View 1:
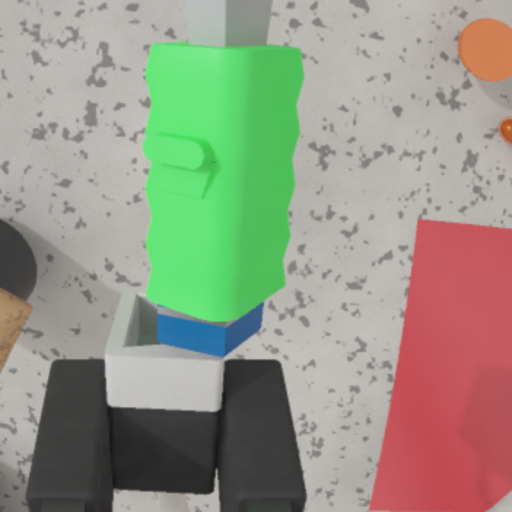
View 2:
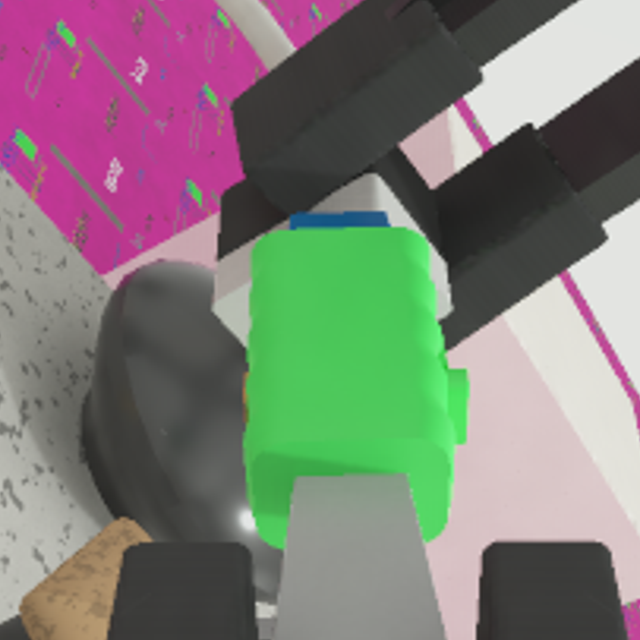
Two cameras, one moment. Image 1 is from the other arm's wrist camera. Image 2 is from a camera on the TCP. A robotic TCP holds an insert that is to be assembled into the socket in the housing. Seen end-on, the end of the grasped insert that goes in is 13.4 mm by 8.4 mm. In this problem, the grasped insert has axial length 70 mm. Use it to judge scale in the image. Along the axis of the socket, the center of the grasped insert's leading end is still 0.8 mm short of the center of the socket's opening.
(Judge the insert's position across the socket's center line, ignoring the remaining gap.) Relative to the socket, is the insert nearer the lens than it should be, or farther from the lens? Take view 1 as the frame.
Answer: Nearer
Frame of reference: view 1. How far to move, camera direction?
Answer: 5.1 mm away from the camera.
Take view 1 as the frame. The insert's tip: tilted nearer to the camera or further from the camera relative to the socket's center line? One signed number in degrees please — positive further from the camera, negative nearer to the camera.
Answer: 0
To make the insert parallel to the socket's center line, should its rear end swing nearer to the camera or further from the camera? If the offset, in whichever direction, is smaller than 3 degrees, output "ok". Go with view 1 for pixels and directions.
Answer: ok
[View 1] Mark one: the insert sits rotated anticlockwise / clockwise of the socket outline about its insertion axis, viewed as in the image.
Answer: clockwise
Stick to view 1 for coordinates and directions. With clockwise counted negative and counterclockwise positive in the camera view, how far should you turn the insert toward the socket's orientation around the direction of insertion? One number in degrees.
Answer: +33°
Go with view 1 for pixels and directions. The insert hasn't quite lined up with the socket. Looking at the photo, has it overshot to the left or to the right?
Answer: It has overshot to the right.
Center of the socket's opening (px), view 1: [169, 319]
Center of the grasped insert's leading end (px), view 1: [215, 334]
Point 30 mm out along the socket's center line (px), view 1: [172, 98]
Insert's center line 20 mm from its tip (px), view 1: [223, 184]
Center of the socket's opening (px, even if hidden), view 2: [332, 307]
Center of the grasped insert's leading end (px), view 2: [339, 246]
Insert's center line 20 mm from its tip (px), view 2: [345, 369]
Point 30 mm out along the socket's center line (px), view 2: [340, 507]
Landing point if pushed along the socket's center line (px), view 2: [339, 242]
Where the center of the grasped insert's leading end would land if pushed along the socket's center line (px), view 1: [215, 339]
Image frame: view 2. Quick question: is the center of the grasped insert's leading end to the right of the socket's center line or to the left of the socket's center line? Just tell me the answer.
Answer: Right
